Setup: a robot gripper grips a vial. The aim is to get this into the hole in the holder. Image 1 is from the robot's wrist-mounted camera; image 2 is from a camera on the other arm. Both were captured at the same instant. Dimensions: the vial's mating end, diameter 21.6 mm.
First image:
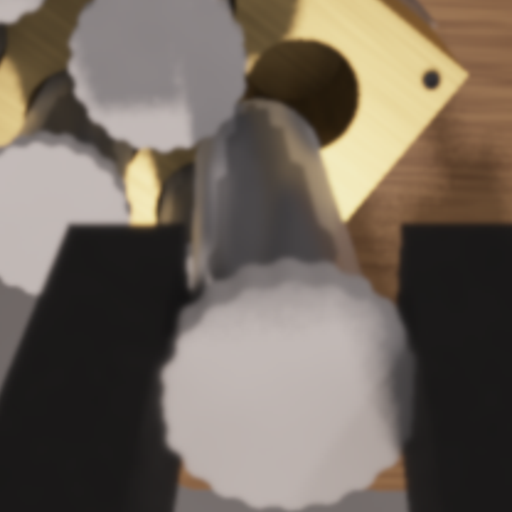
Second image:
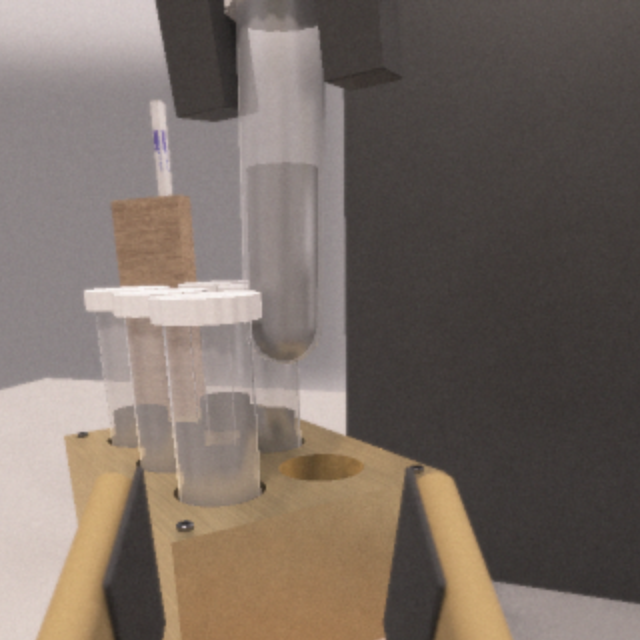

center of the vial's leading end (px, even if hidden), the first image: (256, 146)
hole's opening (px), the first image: (302, 97)
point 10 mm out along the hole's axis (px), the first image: (305, 111)
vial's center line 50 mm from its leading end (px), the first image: (271, 252)
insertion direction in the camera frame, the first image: [-0.07, -0.48, 0.88]
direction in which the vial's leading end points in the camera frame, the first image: [-0.09, -0.44, 0.89]
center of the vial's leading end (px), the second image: (284, 363)
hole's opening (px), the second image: (321, 466)
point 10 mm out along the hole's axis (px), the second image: (320, 433)
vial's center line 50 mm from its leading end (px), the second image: (282, 167)
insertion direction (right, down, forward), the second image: [0.04, 0.95, 0.32]
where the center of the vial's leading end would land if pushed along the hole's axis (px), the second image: (288, 464)
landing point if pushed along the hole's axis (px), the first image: (252, 99)

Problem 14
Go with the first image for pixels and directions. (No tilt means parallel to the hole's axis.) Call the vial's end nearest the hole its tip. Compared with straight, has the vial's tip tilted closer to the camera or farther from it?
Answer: Farther from the camera.

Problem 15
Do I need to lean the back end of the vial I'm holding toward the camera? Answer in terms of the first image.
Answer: No.
